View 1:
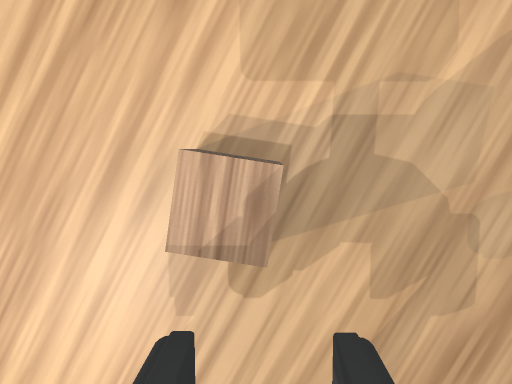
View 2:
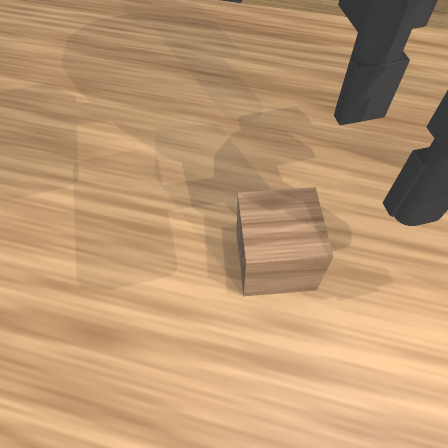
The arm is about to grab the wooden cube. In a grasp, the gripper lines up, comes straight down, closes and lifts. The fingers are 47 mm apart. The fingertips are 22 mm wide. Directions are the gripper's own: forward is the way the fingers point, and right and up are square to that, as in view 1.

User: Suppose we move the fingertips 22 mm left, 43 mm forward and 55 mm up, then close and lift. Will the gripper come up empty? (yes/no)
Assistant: yes

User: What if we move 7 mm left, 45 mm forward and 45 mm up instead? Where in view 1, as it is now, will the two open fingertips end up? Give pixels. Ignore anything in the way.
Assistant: [195, 214] and [301, 215]
